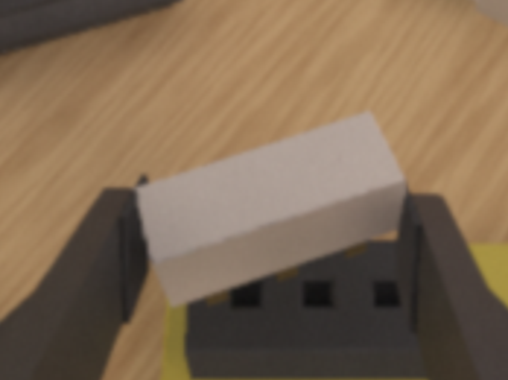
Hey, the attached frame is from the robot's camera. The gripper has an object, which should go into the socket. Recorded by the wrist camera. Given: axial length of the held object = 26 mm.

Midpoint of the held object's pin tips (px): (284, 268)
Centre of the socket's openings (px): (316, 292)
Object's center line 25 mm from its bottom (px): (266, 188)
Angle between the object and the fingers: 52.6°
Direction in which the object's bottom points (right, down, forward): [0.14, 0.63, 0.76]
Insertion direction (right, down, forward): [0.04, 0.62, 0.78]
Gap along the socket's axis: 4.9 mm
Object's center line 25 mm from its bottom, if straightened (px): (284, 190)
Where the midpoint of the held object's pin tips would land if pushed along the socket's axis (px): (284, 281)
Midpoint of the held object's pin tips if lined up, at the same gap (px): (317, 279)
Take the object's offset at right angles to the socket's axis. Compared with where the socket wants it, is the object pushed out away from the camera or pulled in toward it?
Pushed out
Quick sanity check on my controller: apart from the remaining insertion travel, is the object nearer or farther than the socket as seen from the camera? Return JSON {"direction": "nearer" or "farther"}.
{"direction": "farther"}
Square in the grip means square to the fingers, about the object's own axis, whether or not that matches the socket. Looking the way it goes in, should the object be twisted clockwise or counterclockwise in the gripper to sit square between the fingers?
It should be twisted clockwise in the gripper.
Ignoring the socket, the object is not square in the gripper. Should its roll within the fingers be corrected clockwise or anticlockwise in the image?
Clockwise
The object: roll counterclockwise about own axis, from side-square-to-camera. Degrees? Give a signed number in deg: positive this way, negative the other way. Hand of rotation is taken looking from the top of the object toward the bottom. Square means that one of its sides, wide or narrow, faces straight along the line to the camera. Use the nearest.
7.2
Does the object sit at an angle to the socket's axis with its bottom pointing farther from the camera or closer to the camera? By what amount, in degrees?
Closer, 0.6°
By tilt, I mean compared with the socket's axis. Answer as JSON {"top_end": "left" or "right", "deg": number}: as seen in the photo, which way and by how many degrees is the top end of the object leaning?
{"top_end": "left", "deg": 5.8}
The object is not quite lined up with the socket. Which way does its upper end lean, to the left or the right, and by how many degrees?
To the left, 5.8°
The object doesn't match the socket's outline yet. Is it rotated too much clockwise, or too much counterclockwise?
It's rotated too much counterclockwise.
